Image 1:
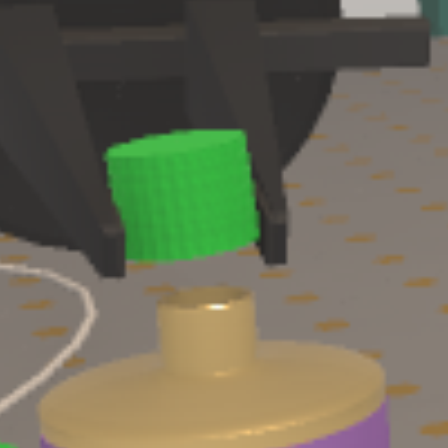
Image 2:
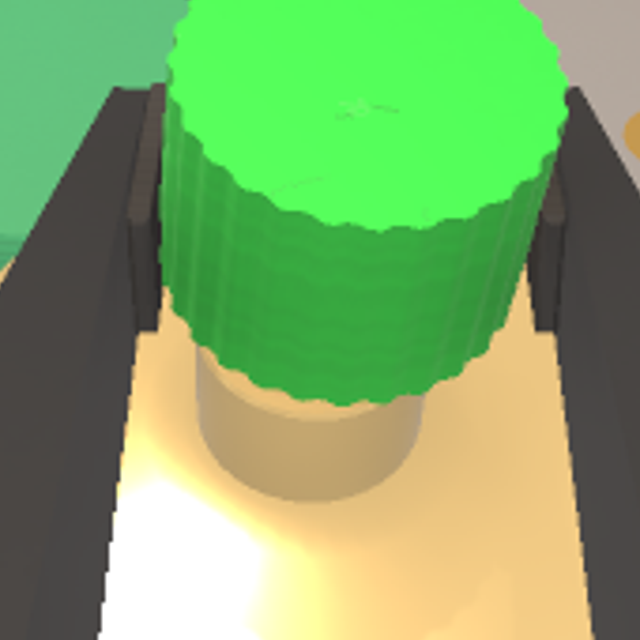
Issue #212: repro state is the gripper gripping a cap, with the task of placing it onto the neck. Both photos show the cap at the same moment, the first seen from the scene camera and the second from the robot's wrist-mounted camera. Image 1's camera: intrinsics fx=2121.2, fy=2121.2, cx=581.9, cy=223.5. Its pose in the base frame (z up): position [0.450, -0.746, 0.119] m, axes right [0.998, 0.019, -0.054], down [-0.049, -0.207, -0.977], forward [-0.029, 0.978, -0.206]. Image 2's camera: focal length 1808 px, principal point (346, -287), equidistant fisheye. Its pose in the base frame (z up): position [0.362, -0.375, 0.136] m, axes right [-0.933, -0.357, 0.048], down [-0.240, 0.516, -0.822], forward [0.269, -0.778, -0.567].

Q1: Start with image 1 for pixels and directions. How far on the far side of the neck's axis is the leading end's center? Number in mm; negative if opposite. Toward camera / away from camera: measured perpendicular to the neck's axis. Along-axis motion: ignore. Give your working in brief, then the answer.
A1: Image 1: leading end at (191, 245), neck at (204, 296)
Image 2: leading end at (338, 256), neck at (314, 318)
Let g be the gap along the axis, d the offset away from image 1's camera, and s the offset to the right in image 1
s ≈ -1.2 mm
In image 1 it looks 7.9 mm out along the axis: 0.97 g + 0.23 d = 7.9
In image 2 it looks 3.7 mm out along the axis: 0.59 g - 0.8 d + 0.09 s = 3.7
Solving: g = 7.9 mm, d = 1.1 mm
Answer: +1.1
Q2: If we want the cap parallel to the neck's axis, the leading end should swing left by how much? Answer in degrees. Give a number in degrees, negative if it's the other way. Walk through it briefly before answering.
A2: Leading end at (191, 245)
10 mm back along its center line: (181, 180)
If it were straight, that would be at (185, 179)
The difference has a component of 4.1 px left
At about 6.83 px/mm, that's 4.1 / 6.83 = 0.6 mm
Its back end leans asin(0.6 / 10) = 3° that way, so its leading end points right
Answer: +3
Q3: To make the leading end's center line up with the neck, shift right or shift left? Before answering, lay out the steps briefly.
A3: Leading end at (191, 245), neck at (204, 296)
Gap along the axis ≈ 7.8 mm
Pushed straight on, it lands at (196, 295)
Its miss has a component of 8.4 px left
Scale that way ≈ 6.75 px/mm
Offset = 8.4 / 6.75 = 1.2 mm
Answer: Right
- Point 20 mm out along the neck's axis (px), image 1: (192, 165)
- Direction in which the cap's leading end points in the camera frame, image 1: [0.11, 0.97, 0.21]
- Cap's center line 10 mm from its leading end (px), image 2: (357, 143)
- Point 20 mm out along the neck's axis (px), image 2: (328, 96)
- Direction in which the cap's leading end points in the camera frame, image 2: [-0.11, 0.81, 0.58]
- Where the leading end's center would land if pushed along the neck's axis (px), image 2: (332, 335)
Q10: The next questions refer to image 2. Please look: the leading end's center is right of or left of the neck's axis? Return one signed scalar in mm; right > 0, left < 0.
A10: +1.1
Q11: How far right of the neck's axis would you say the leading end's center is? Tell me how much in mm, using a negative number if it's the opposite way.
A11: +1.1
